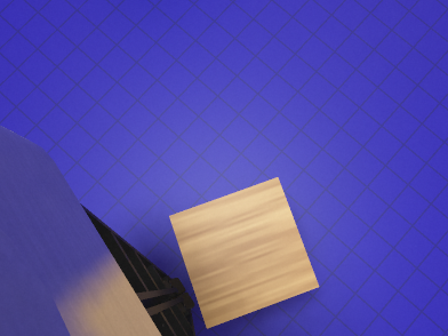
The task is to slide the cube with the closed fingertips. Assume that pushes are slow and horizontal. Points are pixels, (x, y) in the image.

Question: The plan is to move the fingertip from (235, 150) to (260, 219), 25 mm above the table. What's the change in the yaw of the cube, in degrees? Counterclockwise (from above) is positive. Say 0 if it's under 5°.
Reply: -14
